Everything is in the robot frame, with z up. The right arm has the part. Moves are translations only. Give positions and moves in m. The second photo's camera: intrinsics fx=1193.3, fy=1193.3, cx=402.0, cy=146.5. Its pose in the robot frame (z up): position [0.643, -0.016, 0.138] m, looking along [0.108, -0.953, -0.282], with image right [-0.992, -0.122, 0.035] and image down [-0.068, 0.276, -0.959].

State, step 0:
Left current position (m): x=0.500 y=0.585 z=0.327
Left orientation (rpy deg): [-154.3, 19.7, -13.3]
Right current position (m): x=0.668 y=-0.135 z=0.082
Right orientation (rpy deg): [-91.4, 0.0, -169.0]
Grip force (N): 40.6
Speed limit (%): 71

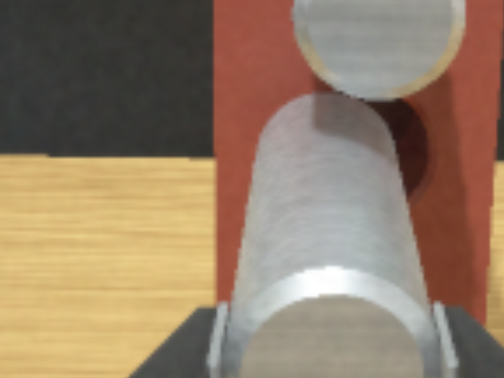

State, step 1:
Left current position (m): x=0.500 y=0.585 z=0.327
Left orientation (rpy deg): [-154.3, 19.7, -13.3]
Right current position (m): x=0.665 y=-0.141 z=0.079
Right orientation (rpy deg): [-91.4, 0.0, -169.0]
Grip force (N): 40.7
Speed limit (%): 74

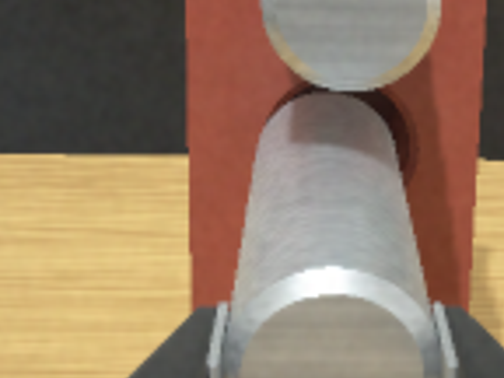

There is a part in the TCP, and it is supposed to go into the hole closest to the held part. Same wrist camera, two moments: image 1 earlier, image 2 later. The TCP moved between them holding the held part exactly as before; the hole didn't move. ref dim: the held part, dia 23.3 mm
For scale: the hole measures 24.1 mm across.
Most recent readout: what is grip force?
40.7 N
